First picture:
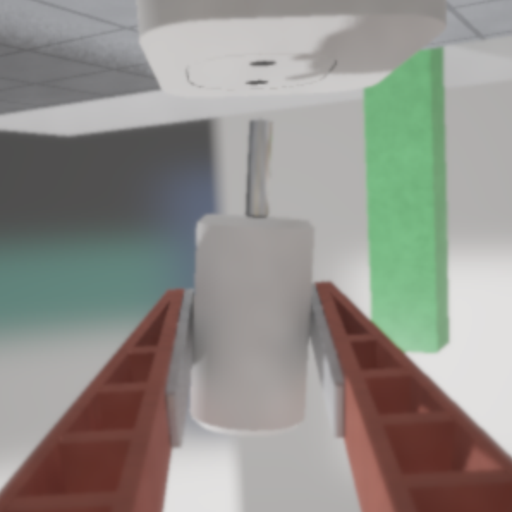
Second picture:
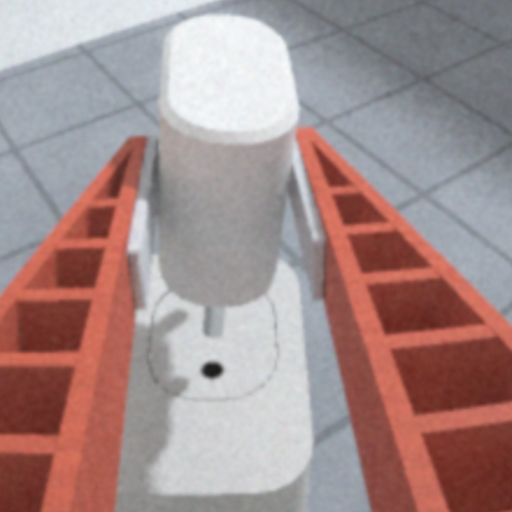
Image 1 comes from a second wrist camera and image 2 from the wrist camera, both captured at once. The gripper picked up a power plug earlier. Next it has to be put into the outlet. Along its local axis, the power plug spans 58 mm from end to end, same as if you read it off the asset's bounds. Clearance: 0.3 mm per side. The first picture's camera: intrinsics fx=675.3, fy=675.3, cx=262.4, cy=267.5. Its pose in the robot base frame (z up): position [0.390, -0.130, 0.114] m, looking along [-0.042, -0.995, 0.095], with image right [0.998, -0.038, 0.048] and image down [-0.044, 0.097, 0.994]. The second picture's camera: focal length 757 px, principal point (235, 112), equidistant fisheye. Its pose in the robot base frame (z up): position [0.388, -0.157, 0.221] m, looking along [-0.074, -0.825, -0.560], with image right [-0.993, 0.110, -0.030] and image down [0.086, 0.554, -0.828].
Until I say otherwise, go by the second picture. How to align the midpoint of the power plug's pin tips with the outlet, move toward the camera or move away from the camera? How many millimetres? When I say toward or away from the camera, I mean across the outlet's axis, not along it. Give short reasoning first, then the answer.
The second picture: tip at (211, 297), outlet at (212, 335)
The first picture: tip at (260, 125), outlet at (259, 73)
Let g be the gap along the axis, d the offset away from the second picture's camera, and s the offset to the right in the second picture
s ≈ 0.4 mm
In the second picture it looks 8.2 mm out along the axis: 0.63 g + 0.77 d = 8.2
In the first picture it looks 9.9 mm out along the axis: 0.98 g + 0.18 d = 9.9
Solving: g = 9.6 mm, d = 2.8 mm
So: Toward, 2.8 mm
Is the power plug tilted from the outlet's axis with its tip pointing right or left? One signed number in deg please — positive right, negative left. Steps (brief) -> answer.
Tip at (211, 297)
50 mm back along its center line: (225, 103)
If it were straight, that would be at (197, 103)
The difference has a component of 27.1 px right
At about 5.74 px/mm, that's 27.1 / 5.74 = 4.7 mm
Its back end leans asin(4.7 / 50) = 5° that way, so its tip points left
So: -5
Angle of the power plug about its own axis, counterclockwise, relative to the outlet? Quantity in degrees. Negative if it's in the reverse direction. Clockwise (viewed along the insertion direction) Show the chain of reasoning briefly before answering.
Across its tip, its midline runs from (202, 297) to (221, 297)
Matched to the outlet, that would run from (202, 297) to (221, 298)
So it's rolled about 2° counterclockwise
So: 2
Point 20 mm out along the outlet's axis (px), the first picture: (264, 176)
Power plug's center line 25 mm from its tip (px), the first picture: (254, 249)
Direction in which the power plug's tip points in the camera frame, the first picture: [0.05, -0.99, -0.09]
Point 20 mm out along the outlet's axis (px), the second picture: (208, 274)
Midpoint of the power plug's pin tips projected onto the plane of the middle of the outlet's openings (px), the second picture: (214, 326)
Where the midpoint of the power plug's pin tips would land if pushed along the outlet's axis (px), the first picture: (257, 76)
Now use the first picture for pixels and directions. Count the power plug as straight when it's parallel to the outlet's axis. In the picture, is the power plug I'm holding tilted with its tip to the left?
No
